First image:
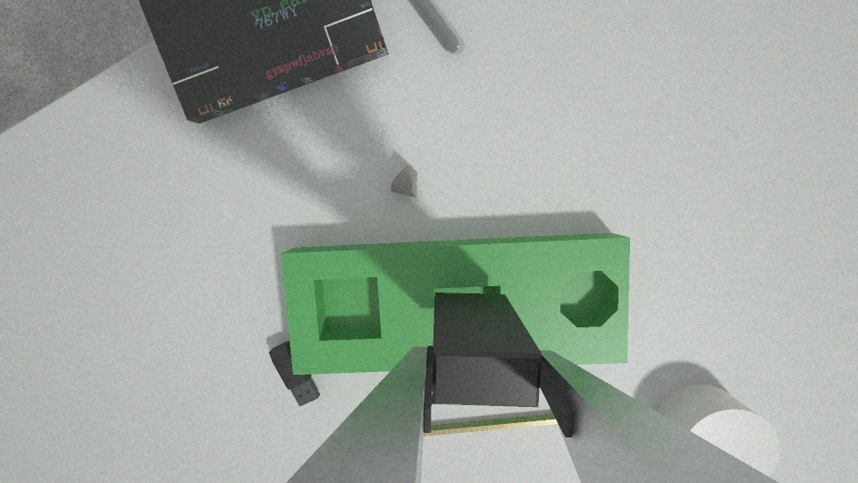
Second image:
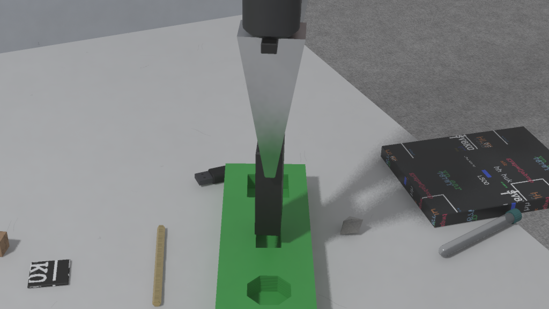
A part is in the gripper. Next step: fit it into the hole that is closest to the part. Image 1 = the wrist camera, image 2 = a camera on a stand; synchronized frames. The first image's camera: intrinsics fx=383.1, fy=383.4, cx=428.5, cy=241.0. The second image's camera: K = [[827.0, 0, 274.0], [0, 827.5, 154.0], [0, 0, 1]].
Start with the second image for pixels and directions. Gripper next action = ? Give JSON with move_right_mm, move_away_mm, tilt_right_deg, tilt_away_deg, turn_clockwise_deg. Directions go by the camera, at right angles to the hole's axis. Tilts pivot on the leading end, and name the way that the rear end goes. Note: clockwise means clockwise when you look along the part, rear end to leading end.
{"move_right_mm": -0.1, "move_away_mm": 0.0, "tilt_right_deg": 0, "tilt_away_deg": 0, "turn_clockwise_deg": -4}
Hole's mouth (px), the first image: (467, 304)
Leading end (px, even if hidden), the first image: (468, 310)
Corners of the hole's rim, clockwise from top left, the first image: (433, 288), (500, 285), (501, 320), (435, 323)
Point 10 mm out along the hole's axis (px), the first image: (468, 310)
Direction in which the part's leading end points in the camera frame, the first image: [0.02, -0.14, 0.99]
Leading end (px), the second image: (268, 222)
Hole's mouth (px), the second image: (268, 233)
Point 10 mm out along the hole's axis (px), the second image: (268, 221)
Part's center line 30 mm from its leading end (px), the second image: (269, 186)
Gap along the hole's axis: 10 mm
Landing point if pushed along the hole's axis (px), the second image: (268, 233)
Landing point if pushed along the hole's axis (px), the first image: (467, 304)
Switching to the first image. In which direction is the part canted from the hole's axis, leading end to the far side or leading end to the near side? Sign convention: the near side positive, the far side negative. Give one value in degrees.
0
